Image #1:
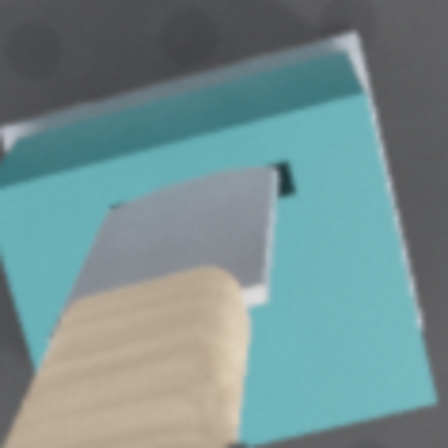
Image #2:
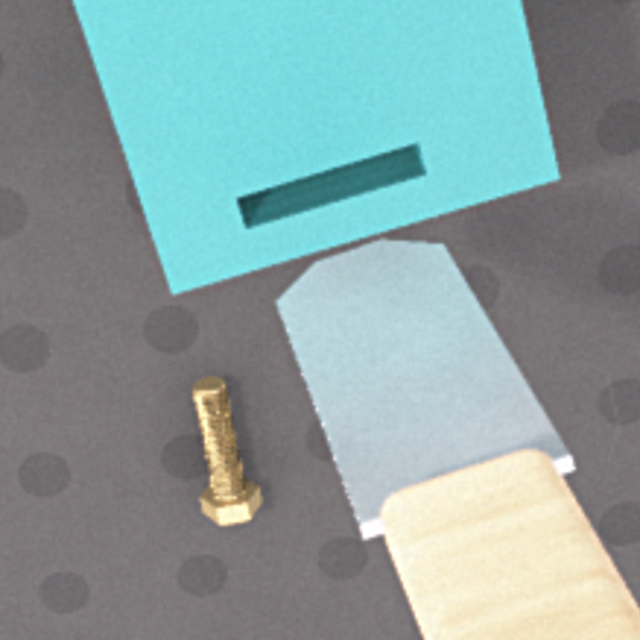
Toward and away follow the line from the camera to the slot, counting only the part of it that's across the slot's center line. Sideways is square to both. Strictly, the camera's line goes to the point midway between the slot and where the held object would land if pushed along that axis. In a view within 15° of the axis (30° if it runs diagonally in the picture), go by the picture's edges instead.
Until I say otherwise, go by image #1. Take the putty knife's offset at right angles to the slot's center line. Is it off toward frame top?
Yes
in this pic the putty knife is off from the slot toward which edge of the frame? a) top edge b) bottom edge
a
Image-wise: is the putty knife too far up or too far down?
Too far up
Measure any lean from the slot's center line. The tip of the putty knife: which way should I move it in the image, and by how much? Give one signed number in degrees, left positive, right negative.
2.8°
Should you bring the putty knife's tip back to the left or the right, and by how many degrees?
The left, 2.8°
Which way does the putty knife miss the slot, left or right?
left
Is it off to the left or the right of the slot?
left
